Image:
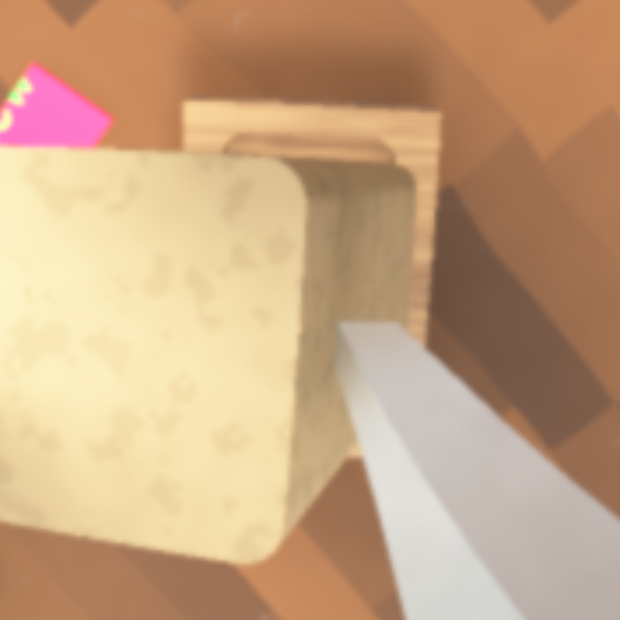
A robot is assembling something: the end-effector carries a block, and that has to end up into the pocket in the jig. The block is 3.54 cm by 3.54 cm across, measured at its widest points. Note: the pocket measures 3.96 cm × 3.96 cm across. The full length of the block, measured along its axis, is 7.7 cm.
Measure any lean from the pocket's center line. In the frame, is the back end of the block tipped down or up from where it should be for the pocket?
up
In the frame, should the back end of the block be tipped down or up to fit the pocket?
down
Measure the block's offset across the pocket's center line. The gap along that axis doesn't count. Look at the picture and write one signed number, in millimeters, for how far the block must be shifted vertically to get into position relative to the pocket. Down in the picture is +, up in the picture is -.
+8.1 mm
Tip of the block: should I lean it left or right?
Left.
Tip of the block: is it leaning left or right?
Right.
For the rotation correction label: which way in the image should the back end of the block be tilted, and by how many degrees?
Right, 11.6°
